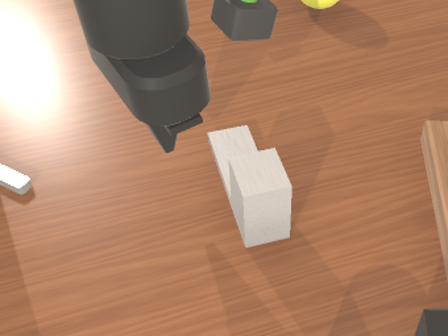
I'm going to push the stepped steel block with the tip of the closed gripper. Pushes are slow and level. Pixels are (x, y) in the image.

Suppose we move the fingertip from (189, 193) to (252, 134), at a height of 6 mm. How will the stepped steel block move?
It slides, and turns clockwise by about 30° (seen from above).
